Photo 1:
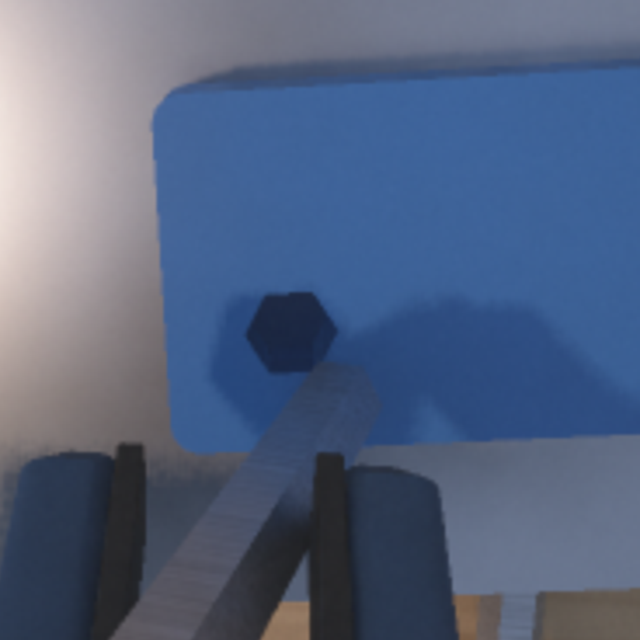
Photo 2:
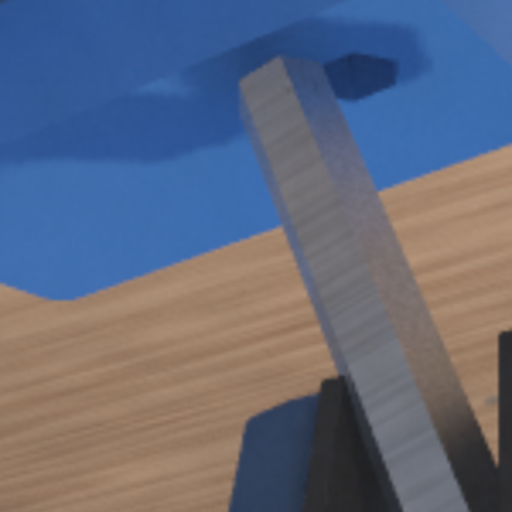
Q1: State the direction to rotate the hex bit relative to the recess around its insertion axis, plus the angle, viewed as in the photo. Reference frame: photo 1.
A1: counterclockwise, 5°
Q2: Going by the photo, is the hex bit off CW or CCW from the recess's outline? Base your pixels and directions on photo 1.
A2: It's off 5° CW.
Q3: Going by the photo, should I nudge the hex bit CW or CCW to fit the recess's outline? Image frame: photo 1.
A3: Nudge it 5° CCW.
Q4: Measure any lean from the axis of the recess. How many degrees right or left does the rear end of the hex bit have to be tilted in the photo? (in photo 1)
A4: 15° right.
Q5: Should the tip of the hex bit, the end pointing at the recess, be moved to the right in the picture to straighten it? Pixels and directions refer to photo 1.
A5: No
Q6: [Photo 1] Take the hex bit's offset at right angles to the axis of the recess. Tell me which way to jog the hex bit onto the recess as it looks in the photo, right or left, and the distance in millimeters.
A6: Left, 3.3 millimeters
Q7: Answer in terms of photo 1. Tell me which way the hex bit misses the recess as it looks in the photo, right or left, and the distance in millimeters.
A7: Right, 3.3 millimeters
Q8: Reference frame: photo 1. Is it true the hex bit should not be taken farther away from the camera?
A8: Yes
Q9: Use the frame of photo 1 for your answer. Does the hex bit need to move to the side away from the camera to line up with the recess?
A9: No
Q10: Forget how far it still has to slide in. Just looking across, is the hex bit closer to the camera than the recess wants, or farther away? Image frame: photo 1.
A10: farther away
